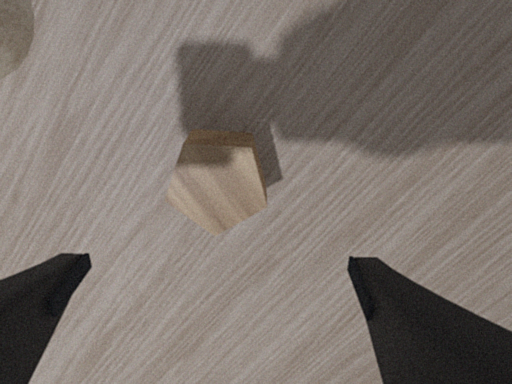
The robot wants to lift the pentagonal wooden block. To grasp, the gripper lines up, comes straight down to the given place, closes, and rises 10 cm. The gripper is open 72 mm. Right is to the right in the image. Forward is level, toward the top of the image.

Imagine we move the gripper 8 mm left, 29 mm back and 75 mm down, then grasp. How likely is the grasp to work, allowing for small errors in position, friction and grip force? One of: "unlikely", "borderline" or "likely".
unlikely

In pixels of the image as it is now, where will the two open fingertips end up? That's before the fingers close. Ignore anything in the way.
[150, 220] and [292, 221]

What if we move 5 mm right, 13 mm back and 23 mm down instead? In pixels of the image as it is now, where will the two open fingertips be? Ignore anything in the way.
[139, 251] and [342, 254]

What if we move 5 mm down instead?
[98, 249] and [343, 252]

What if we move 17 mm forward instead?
[78, 204] and [354, 208]

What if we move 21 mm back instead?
[104, 317] and [340, 320]

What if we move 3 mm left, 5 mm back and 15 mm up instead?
[56, 312] and [346, 315]
